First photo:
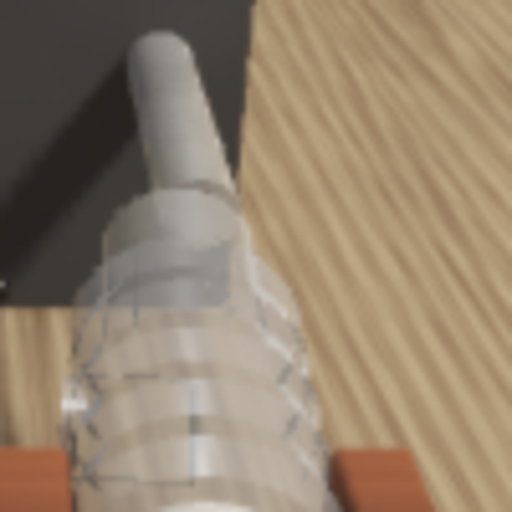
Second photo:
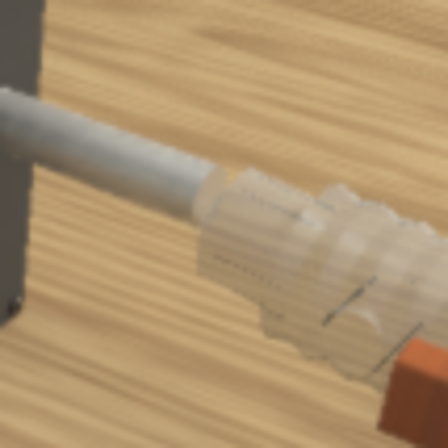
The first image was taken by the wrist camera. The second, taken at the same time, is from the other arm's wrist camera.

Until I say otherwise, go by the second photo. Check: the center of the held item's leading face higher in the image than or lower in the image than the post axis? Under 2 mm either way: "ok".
Lower
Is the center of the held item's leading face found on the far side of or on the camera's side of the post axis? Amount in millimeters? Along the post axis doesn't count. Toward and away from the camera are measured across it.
Camera's side, 3 mm
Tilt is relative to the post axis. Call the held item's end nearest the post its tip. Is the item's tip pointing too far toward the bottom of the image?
No
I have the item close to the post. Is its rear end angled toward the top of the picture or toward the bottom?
Bottom
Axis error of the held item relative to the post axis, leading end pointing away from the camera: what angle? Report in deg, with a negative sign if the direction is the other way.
1.8
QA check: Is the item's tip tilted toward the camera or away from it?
The tip is tilted 1.8° away from the camera.
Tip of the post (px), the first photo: (199, 215)
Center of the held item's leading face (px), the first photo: (176, 248)
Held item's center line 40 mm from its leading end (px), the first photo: (194, 450)
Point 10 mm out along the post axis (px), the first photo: (209, 252)
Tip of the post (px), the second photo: (209, 197)
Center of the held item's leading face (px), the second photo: (229, 223)
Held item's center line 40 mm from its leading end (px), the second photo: (407, 312)
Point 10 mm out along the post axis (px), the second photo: (253, 214)
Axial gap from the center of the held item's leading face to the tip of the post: 7 mm
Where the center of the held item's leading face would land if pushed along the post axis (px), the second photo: (197, 211)
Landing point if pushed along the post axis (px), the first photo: (170, 222)
